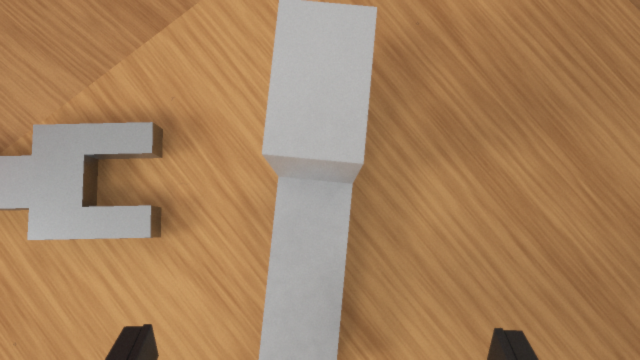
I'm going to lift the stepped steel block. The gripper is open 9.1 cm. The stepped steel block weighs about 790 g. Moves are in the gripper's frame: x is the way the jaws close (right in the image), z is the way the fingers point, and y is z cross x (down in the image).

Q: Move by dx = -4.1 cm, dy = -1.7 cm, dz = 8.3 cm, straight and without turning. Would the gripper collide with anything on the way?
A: Yes.

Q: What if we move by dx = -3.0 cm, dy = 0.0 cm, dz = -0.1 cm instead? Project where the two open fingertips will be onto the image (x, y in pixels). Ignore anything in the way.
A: (44, 341) and (379, 345)

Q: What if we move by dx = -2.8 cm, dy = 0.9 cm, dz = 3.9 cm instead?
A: (115, 273) and (372, 276)

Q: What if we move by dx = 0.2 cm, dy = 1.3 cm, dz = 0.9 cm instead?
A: (177, 347) and (480, 350)
